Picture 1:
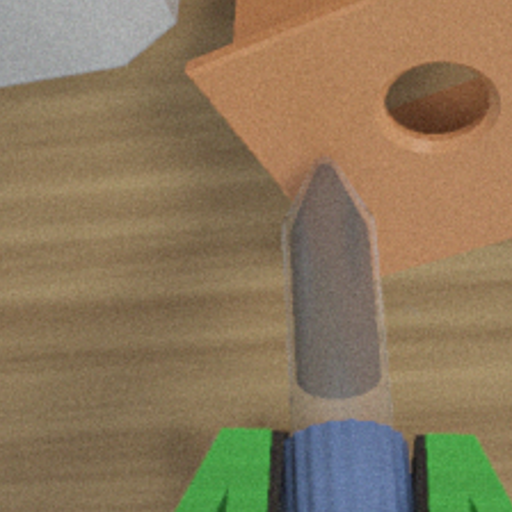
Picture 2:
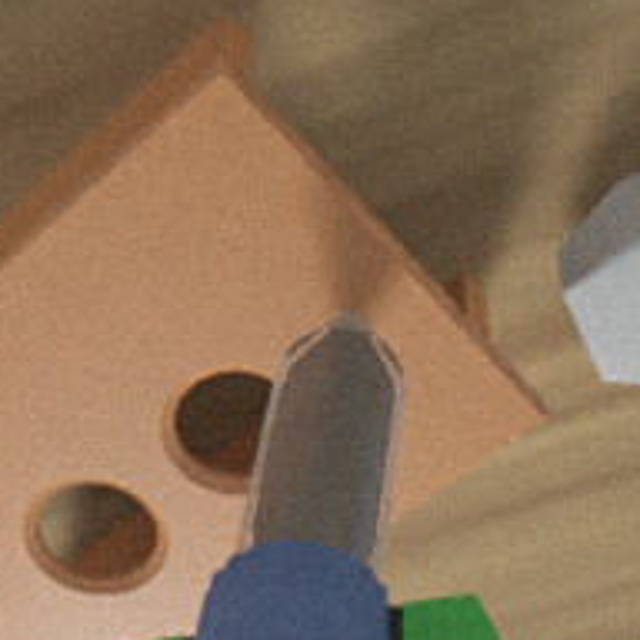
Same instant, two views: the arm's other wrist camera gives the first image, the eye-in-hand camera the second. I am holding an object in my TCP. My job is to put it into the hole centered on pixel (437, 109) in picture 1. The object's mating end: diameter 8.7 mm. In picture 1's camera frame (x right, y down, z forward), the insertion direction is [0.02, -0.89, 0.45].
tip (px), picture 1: [324, 164]
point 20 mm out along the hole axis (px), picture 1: [442, 289]
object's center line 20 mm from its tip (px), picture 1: [336, 337]
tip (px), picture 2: [352, 323]
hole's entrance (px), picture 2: [237, 432]
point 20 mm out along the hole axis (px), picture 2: [215, 602]
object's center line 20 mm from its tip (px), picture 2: [321, 493]
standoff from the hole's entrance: 0.2 mm
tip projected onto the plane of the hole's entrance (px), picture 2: [352, 322]
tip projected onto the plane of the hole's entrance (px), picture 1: [324, 162]

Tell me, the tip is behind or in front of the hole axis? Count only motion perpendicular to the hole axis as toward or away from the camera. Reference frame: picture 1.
behind

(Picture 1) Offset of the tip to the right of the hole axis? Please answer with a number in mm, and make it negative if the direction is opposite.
-10.6

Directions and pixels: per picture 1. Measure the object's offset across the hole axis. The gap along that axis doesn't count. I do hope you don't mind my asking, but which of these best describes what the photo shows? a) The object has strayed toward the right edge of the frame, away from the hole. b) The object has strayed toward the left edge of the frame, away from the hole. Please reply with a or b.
b

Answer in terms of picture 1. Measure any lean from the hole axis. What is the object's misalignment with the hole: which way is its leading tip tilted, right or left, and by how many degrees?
Left, 4 degrees

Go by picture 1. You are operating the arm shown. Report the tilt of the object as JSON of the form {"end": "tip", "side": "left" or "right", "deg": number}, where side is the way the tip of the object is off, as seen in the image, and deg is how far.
{"end": "tip", "side": "left", "deg": 4}
